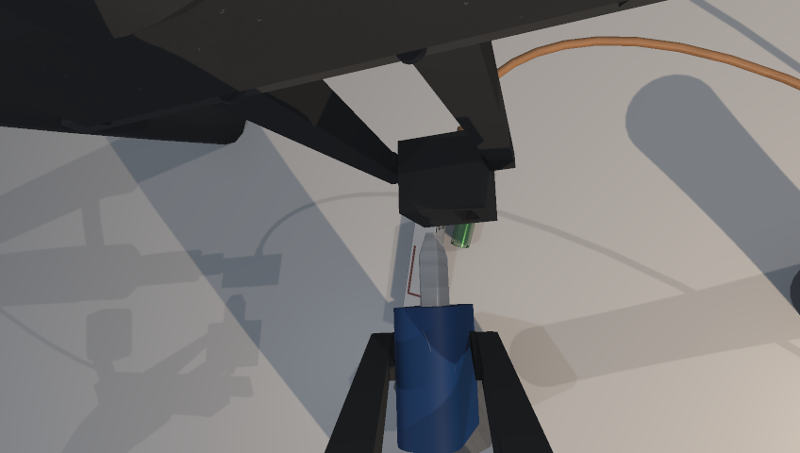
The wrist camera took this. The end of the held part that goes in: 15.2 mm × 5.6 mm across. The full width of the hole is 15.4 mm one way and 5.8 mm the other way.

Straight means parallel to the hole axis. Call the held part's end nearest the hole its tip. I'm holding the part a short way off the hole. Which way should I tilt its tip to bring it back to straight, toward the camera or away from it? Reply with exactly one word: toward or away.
away
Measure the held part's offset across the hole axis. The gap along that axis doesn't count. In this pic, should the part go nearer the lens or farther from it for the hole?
Farther
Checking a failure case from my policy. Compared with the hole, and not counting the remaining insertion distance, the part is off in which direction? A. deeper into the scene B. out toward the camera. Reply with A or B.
B
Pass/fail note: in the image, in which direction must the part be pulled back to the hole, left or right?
Right
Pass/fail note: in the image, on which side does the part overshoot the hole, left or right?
Left
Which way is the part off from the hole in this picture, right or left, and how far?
Left, 10.8 mm
